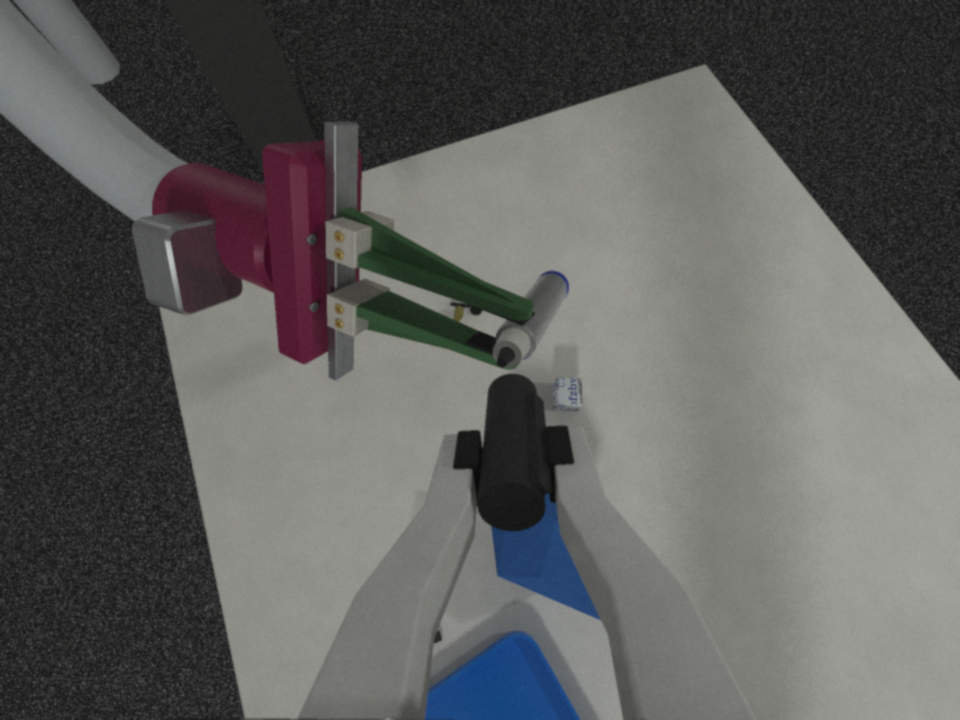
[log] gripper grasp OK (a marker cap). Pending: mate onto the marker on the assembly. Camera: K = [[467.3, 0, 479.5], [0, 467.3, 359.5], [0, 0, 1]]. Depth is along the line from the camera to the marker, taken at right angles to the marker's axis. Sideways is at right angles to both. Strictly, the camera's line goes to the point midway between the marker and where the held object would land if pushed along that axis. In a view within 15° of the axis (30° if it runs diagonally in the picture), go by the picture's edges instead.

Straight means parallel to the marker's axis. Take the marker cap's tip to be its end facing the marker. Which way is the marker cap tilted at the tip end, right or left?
Left
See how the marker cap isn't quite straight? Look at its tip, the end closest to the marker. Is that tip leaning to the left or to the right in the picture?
Left
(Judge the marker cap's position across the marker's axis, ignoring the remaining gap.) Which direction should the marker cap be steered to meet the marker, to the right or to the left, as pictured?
It should be steered to the left.
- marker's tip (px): (501, 362)
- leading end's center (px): (512, 394)
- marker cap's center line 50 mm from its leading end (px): (511, 498)
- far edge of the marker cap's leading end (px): (501, 412)
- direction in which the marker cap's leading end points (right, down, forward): [0.06, -0.50, 0.87]
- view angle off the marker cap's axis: 34°
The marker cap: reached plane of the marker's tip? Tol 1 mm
no
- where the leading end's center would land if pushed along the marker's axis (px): (522, 375)
